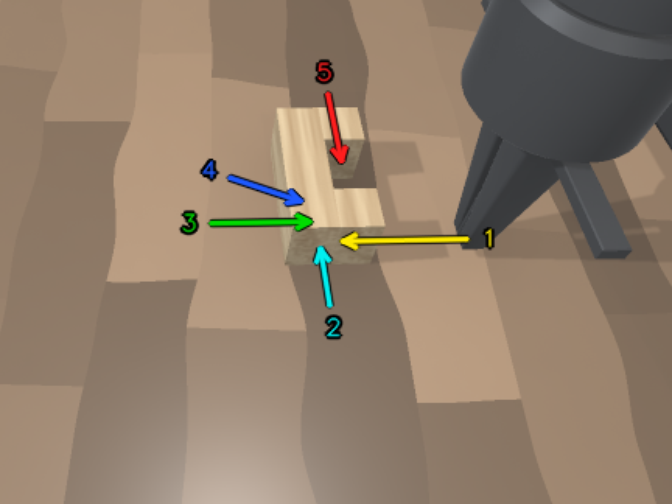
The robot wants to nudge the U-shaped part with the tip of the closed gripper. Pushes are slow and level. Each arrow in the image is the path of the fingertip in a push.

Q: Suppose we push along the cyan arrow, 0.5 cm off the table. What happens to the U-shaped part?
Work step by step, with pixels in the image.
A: The push goes from (329, 305) to (320, 248).
In the image, it goes mostly up.
The center of mass is at (316, 183). Projected to the push's height, it's at (313, 197).
The push's line passes through the center of mass.
Pushing up, through the center of mass, slides it with almost no turn.
Answer: It slides along with almost no turn.
